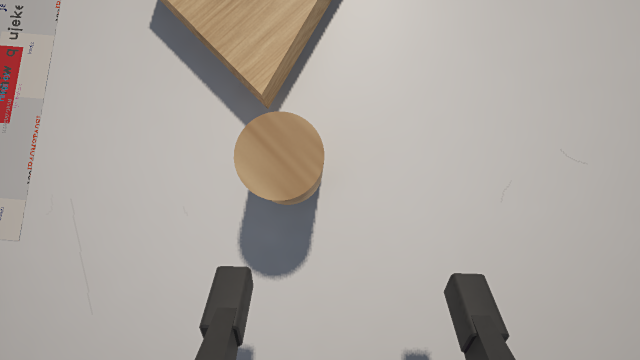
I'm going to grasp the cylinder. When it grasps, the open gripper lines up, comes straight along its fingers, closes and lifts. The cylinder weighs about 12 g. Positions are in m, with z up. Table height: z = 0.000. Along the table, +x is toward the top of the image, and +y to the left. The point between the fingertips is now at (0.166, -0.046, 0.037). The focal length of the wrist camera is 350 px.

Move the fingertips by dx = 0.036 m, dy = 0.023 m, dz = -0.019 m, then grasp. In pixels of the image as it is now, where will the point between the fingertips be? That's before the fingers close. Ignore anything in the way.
(279, 167)

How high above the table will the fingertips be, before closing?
0.018 m

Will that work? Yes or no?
Yes

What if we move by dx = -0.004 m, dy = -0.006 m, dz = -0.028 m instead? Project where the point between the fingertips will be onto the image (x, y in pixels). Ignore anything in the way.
(358, 276)
